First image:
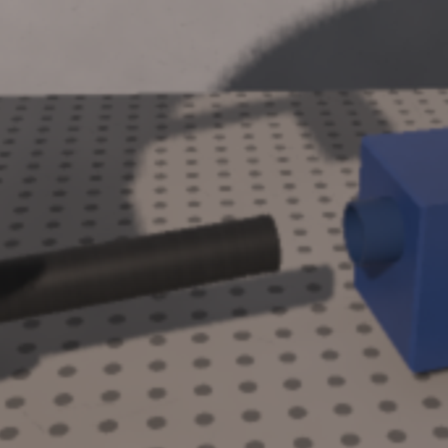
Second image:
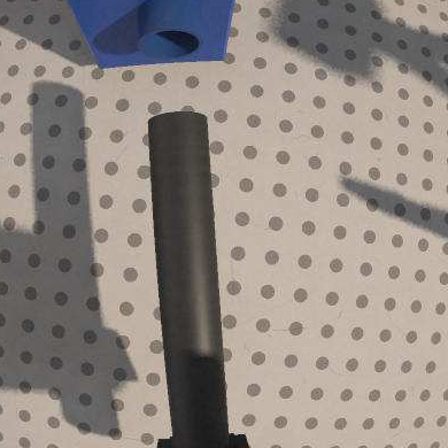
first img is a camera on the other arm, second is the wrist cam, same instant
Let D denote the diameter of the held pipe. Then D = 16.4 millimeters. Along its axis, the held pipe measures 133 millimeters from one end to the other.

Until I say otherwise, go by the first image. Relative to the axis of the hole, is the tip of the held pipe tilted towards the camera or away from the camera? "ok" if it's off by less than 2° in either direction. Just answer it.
ok

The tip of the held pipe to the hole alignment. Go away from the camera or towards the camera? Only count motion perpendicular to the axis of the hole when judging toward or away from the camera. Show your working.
The first image: tip at [273, 242], hole at [353, 233]
The second image: tip at [177, 120], hole at [170, 44]
Let g be the gap along the axis, d the offset away from the first image's camera, and s the offset downward in the first image
s ≈ -0.7 mm
In the first image it looks 23.0 mm out along the axis: 0.95 g + 0.32 d = 23.0
In the second image it looks 1.1 mm across the axis (right is positive): -0.85 d + 0.53 s = 1.1
Solving: g = 24.8 mm, d = -1.7 mm
Final answer: away

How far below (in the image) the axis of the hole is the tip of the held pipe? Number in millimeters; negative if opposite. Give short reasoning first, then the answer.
Tip at [273, 242], hole at [353, 233]
Gap along the axis ≈ 25.0 mm
Pushed straight in, it lands at [355, 231]
Its miss has a component of 2.5 px up in the image
Scale that way ≈ 3.43 px/mm
Offset = 2.5 / 3.43 = 0.7 mm
Final answer: -0.7

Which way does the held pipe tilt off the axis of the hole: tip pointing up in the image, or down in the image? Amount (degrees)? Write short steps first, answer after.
Tip at [273, 242]
50 mm back along its center line: [93, 274]
If it were straight, that would be at [93, 267]
The difference has a component of 7.5 px down in the image
At about 3.77 px/mm, that's 7.5 / 3.77 = 2.0 mm
Its back end leans asin(2.0 / 50) = 2° that way, so its tip points up in the image
Final answer: 2° up
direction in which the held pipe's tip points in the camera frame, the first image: [0.93, -0.12, 0.35]
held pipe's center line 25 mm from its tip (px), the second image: [183, 210]
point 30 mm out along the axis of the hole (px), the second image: [174, 139]
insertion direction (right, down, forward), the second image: [-0.06, -1.00, 0.03]
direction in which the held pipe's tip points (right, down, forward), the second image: [-0.07, -1.00, -0.01]
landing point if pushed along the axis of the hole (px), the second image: [174, 42]

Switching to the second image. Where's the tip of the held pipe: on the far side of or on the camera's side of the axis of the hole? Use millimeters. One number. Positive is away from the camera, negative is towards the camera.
-1.6

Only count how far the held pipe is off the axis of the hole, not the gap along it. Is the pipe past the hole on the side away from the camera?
No
